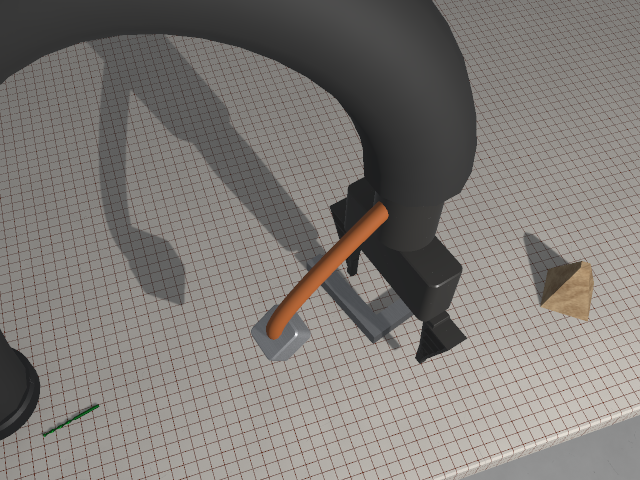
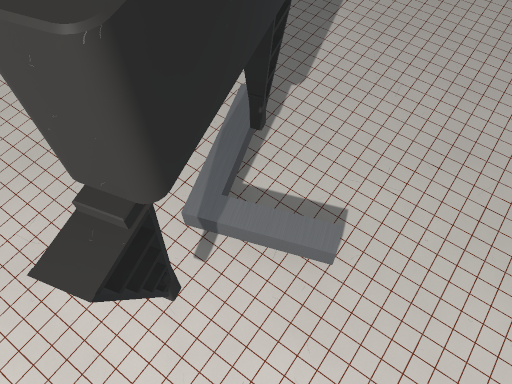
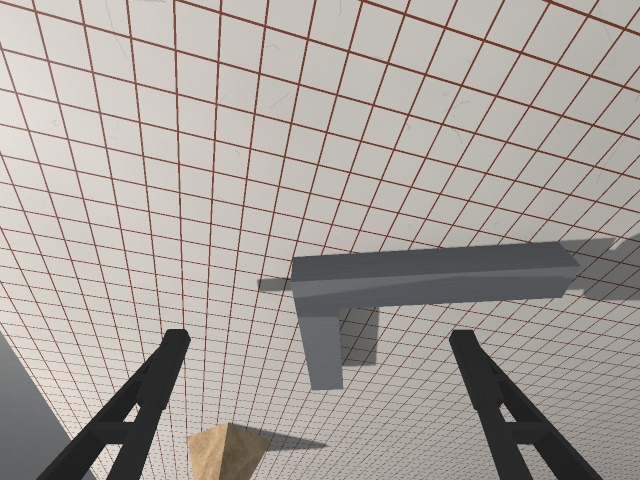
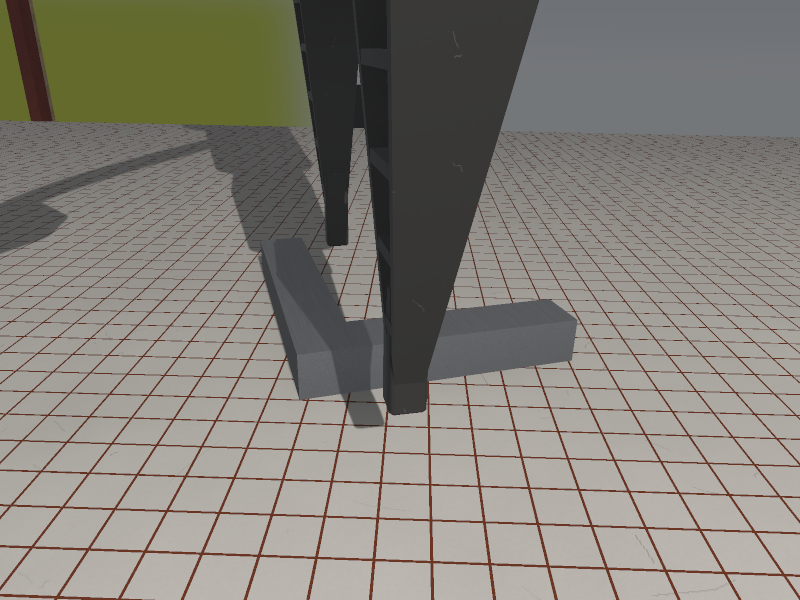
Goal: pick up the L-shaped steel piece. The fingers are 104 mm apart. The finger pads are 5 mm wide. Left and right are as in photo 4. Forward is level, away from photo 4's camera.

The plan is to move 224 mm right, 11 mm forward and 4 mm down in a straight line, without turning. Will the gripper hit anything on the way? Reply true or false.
true
